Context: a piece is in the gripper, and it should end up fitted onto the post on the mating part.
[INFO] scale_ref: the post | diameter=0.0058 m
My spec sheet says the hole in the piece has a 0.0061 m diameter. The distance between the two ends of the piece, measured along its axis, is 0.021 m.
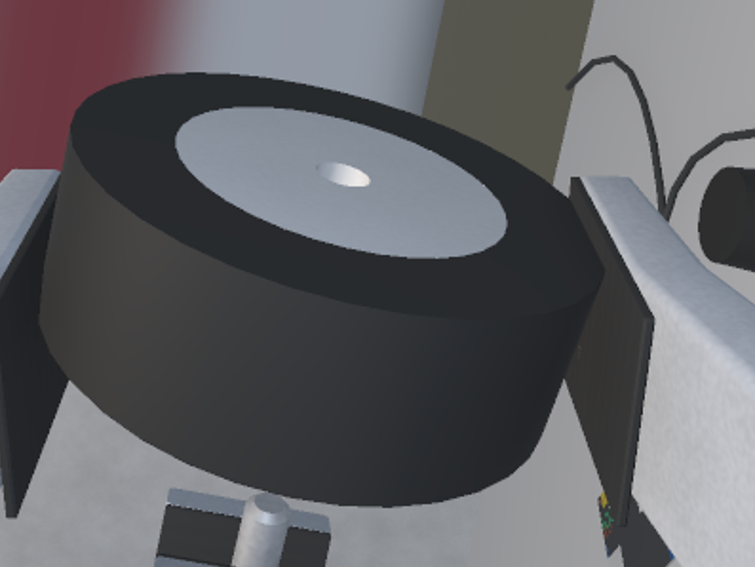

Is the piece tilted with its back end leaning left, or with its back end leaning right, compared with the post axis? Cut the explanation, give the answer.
right
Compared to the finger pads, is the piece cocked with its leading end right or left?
left
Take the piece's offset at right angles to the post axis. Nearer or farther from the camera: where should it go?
farther
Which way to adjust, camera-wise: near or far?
Far.
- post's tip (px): [269, 502]
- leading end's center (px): [295, 340]
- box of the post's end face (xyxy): [254, 492, 285, 513]
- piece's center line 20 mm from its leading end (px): [340, 184]
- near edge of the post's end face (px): [267, 512]
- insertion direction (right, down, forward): [-0.21, 0.91, 0.37]
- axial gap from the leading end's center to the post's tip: 23.6 mm
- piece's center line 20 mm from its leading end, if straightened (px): [333, 182]
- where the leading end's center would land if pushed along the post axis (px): [256, 505]
